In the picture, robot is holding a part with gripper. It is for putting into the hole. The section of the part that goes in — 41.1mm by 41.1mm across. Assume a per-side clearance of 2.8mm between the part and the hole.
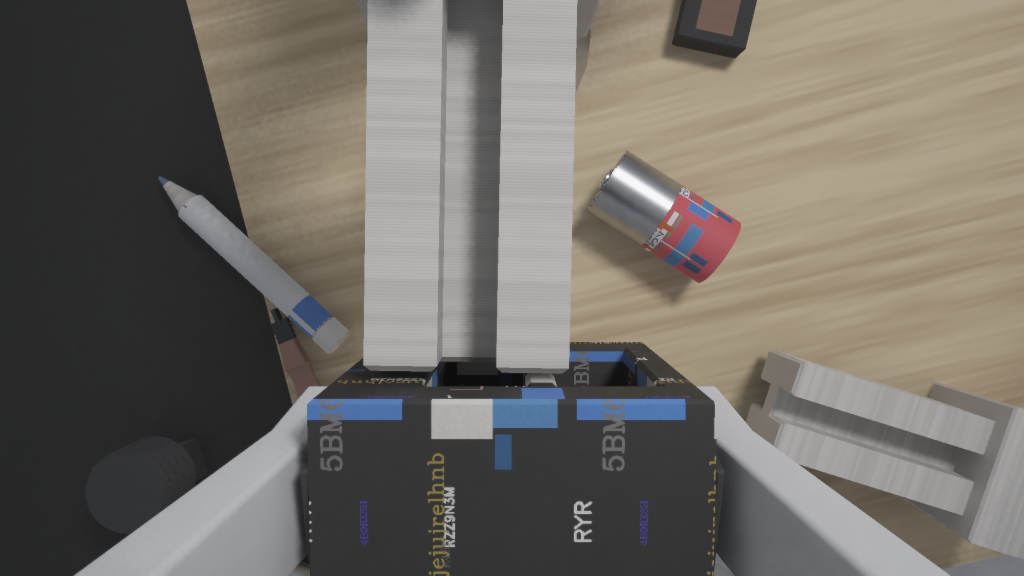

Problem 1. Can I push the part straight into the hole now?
No. Swing the part's tail end 2° toward the viewer, pivoting on its leading end. Shift the part 15.6 mm to the right. Then push it straight in.
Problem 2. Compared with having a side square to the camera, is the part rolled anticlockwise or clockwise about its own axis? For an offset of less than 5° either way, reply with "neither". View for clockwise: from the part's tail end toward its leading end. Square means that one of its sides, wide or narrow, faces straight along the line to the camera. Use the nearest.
neither
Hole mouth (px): x=537, y=364
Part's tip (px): x=469, y=358
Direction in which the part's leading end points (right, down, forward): [-0.02, 1.00, 0.04]
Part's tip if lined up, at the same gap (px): x=537, y=358
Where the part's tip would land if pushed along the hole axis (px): x=469, y=364
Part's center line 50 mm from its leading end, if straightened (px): x=468, y=138
